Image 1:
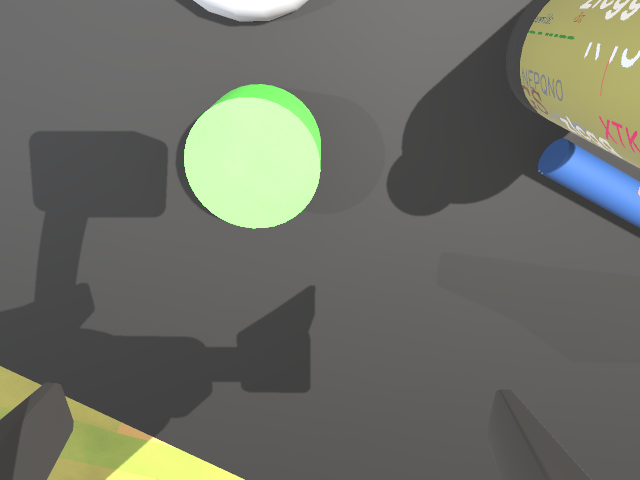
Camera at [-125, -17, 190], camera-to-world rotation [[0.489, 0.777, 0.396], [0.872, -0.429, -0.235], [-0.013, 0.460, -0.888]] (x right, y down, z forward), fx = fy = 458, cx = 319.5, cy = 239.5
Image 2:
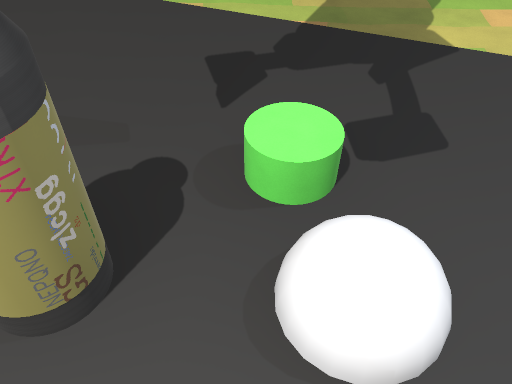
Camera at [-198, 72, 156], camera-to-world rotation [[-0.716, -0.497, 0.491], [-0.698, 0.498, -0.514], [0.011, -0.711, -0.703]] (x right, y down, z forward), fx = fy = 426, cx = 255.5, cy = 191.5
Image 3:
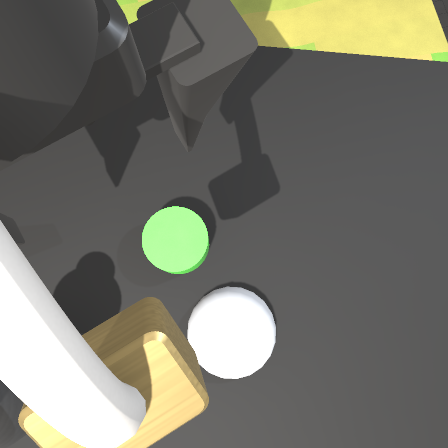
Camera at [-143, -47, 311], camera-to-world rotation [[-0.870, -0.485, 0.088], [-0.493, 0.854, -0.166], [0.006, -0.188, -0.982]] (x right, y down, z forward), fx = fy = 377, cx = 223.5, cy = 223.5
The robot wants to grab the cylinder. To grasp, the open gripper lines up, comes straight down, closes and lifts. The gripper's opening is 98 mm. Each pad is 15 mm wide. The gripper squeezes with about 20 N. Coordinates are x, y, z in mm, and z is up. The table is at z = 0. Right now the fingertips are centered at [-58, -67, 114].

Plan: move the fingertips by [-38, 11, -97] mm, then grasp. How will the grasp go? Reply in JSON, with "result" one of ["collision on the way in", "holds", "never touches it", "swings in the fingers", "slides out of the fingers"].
{"result": "holds"}

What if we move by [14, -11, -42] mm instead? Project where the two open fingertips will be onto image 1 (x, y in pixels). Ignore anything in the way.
[135, 342] and [432, 346]

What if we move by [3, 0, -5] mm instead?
[87, 394] and [488, 400]

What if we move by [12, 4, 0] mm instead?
[113, 429] and [522, 436]

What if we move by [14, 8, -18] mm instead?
[159, 373] and [516, 378]
